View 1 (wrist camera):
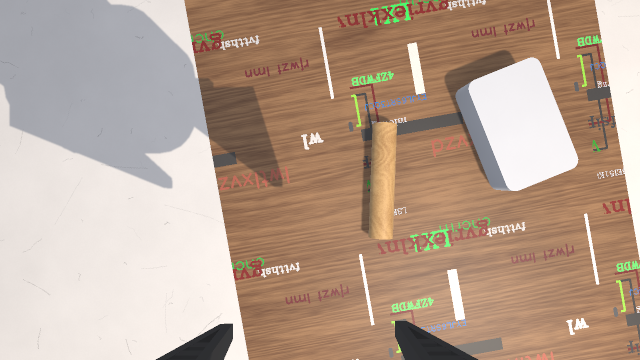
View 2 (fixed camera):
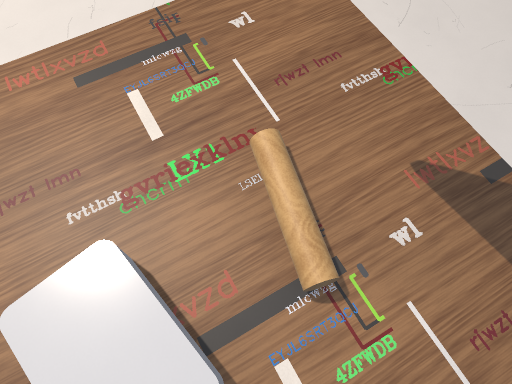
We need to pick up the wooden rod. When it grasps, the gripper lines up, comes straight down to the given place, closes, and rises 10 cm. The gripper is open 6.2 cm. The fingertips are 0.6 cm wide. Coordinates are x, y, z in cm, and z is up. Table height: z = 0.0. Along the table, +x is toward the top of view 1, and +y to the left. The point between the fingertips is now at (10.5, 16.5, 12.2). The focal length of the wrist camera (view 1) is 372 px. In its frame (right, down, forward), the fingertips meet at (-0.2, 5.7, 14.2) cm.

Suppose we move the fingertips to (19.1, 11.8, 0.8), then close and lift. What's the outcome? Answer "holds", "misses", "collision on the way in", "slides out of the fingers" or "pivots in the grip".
holds
